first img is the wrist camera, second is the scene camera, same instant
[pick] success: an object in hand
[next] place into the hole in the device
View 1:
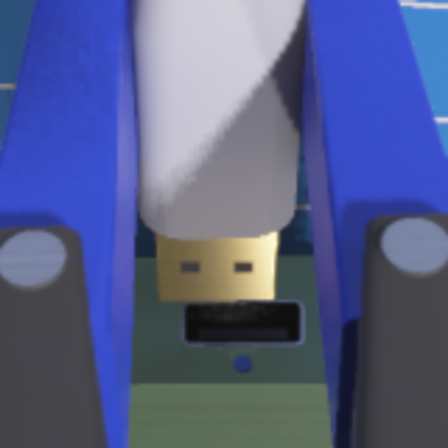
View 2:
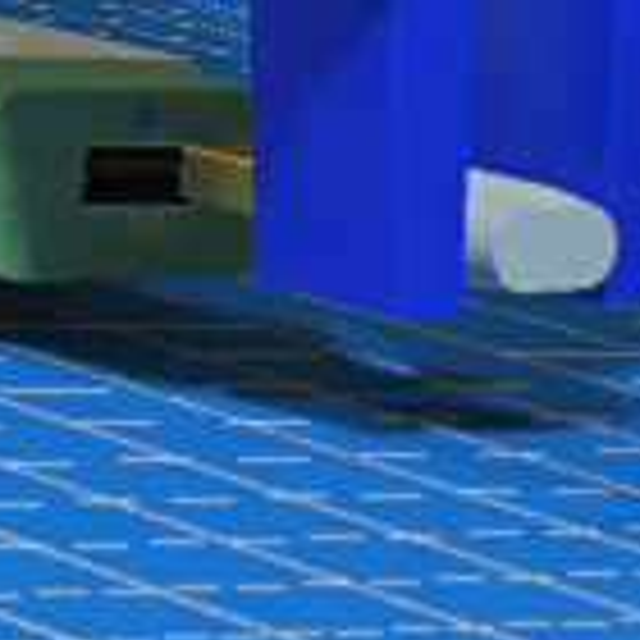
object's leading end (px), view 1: (216, 284)
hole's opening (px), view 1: (242, 322)
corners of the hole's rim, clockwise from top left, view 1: (185, 303), (300, 302), (301, 342), (184, 343)
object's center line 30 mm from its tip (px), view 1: (218, 76)
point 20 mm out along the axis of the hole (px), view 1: (240, 203)
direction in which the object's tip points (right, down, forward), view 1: [-0.01, 0.76, 0.66]
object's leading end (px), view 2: (235, 169)
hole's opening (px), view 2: (140, 176)
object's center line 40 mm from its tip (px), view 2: (529, 242)
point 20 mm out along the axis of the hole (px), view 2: (287, 210)
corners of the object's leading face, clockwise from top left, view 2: (180, 146), (290, 141), (288, 192), (178, 197)
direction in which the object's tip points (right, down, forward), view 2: [-0.71, -0.26, 0.65]
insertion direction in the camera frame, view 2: [-0.73, -0.25, 0.63]
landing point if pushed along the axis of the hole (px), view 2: (166, 154)
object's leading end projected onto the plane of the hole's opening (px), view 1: (218, 338)
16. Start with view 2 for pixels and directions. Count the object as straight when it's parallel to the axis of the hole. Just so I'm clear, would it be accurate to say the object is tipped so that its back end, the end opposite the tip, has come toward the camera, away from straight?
Yes
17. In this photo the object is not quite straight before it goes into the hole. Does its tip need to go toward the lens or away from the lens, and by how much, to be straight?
Toward the lens, 2°
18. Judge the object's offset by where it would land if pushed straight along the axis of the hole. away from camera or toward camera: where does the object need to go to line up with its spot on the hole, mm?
toward camera, 2.3 mm
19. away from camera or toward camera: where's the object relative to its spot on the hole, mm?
away from camera, 2.3 mm
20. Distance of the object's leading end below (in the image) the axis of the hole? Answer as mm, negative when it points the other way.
-2.4
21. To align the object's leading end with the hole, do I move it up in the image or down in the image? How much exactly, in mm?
down, 2.4 mm
